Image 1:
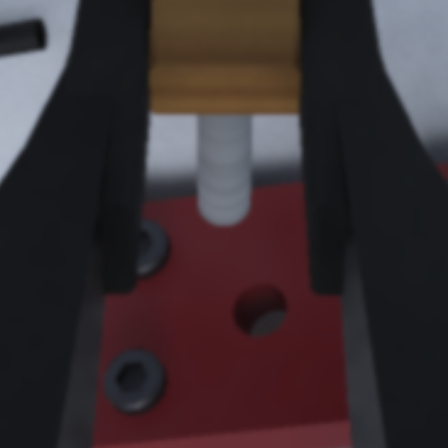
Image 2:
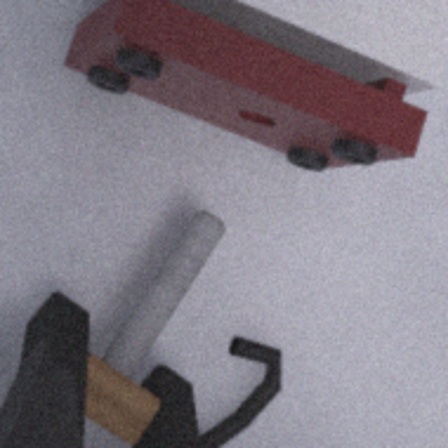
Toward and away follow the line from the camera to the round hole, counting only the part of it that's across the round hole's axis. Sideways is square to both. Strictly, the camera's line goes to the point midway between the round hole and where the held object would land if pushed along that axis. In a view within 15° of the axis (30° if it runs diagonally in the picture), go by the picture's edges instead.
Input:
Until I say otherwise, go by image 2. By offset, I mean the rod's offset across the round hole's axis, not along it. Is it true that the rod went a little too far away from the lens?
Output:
Yes

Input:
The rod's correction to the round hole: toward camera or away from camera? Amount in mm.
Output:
Toward camera, 3.4 mm.

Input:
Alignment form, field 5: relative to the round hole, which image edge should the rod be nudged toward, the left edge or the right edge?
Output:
Right edge

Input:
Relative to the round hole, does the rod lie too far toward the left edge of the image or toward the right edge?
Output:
It lies too far toward the left edge.

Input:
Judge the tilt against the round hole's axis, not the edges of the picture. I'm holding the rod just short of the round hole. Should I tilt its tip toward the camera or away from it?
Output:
Toward the camera.

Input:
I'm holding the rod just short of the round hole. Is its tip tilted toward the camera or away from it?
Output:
Away from the camera.

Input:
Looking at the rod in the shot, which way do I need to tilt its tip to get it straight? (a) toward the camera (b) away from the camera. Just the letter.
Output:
a

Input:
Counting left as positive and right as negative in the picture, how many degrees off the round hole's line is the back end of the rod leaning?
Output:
15°
